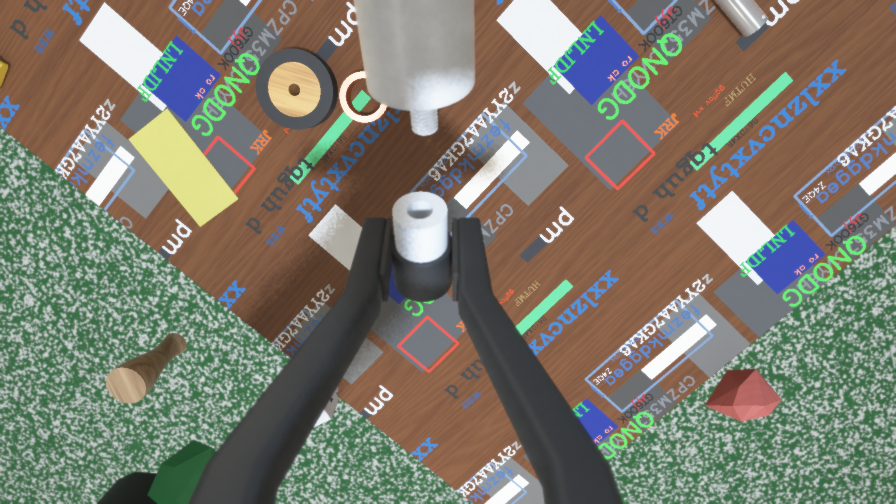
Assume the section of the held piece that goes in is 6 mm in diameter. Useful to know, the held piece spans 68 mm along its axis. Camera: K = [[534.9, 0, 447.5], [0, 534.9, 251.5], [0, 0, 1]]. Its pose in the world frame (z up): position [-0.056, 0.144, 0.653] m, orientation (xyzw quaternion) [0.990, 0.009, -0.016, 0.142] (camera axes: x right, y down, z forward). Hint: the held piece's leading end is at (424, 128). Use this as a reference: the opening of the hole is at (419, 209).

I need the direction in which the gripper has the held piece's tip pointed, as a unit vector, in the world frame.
[0.03, -0.85, -0.52]

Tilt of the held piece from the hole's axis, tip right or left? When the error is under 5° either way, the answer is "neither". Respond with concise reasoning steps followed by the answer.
Tip at (424, 128)
20 mm back along its center line: (417, 42)
If it were straight, that would be at (421, 42)
The difference has a component of 3.9 px left
At about 5.09 px/mm, that's 3.9 / 5.09 = 0.8 mm
Its back end leans asin(0.8 / 20) = 2° that way, so its tip points right
Answer: neither

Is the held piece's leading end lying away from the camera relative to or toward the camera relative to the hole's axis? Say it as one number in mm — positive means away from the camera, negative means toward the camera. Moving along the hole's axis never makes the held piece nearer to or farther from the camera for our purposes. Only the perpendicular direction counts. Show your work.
Tip at (424, 128), hole at (419, 209)
Gap along the axis ≈ 27.4 mm
Pushed straight in, it lands at (428, 216)
Its miss has a component of 6.8 px toward the camera
Scale that way ≈ 2.62 px/mm
Offset = 6.8 / 2.62 = 2.6 mm
Answer: -2.6

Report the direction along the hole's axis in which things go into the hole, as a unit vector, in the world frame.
[-0.01, -0.85, -0.52]
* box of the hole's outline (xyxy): [406, 201, 432, 219]
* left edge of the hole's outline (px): (406, 210)
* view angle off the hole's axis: 47°
